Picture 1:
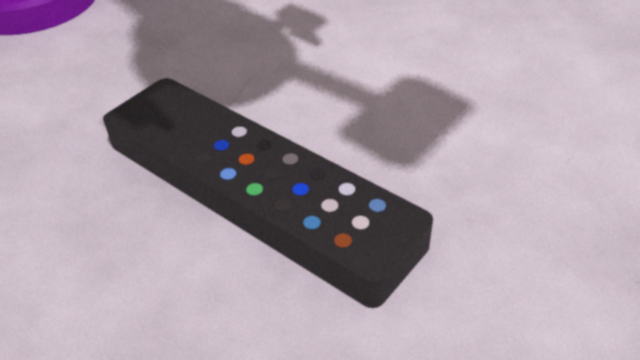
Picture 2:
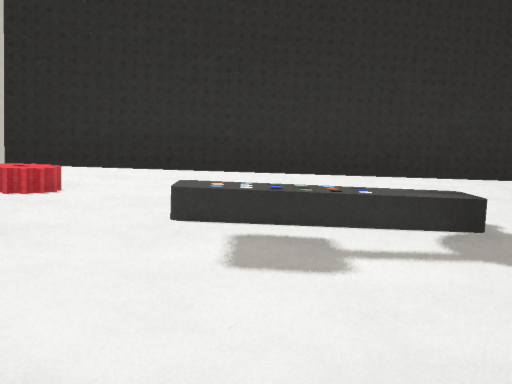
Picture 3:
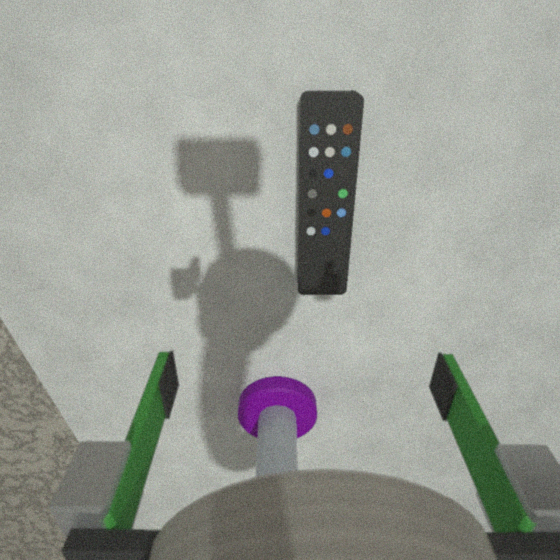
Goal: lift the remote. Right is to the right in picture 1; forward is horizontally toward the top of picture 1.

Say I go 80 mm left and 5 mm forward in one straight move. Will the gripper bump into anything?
No
